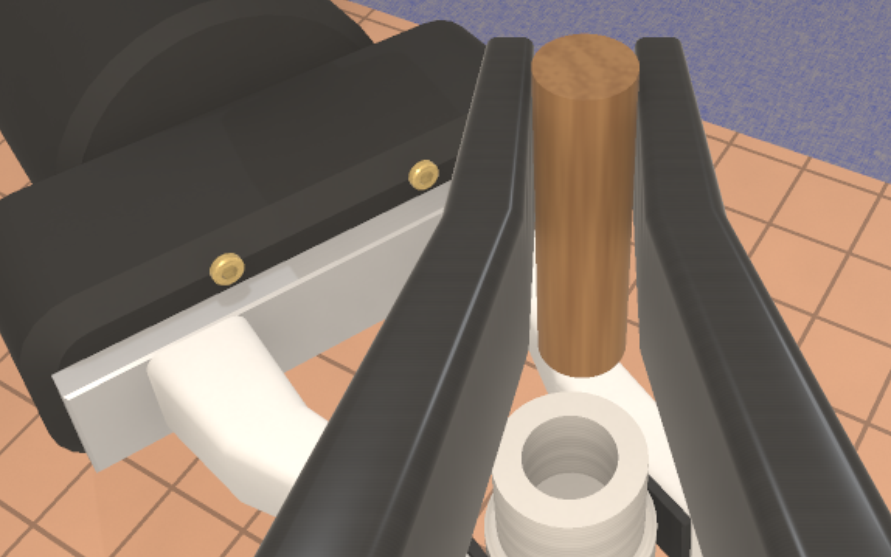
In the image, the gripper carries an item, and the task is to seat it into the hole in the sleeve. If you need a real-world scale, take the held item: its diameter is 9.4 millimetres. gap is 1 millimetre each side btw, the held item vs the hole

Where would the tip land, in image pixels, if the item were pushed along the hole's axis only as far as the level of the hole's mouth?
(582, 459)
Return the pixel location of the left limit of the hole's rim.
(521, 456)
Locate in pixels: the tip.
(581, 341)
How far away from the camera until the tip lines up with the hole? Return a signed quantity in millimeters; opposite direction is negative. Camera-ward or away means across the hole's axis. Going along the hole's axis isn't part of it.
+0.4
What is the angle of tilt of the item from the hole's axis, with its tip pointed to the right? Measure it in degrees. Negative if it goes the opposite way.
-0.5
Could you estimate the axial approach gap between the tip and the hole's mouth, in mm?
21.3 mm
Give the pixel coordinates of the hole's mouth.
(569, 456)
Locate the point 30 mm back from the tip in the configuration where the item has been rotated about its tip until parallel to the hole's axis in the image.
(581, 127)
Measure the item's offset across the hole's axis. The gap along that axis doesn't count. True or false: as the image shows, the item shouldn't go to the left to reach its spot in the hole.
False
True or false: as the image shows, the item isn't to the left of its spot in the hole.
True
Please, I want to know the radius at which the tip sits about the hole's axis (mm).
1.5 mm
